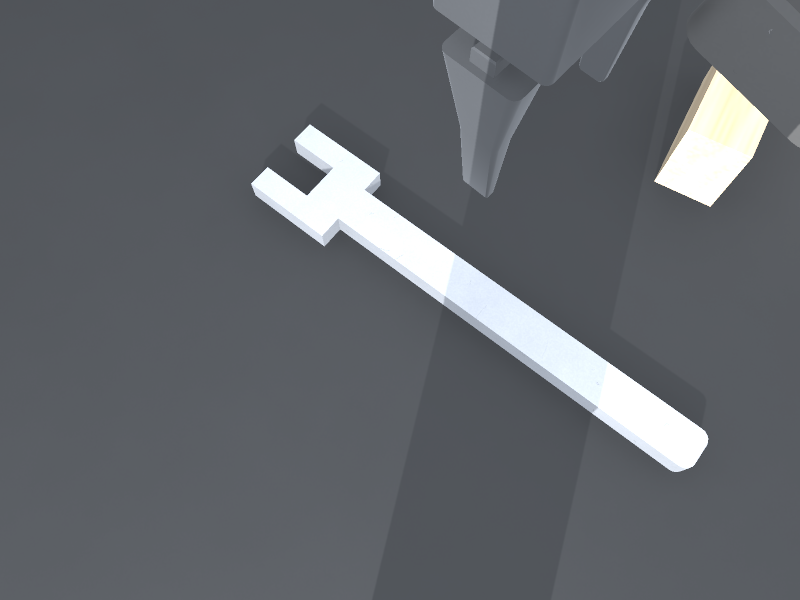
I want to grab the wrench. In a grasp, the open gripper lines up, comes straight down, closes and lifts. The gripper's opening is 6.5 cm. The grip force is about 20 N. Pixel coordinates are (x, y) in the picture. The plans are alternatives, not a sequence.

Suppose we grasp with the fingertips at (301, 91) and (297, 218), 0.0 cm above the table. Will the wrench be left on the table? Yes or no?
Yes

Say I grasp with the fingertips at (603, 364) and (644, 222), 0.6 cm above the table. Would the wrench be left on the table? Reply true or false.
true

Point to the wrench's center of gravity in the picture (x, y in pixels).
(453, 282)

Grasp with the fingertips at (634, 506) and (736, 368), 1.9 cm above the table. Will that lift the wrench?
No.

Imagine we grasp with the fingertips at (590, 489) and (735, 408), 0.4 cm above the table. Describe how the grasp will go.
It swings in the fingers, since they grip too far from its center of mass.
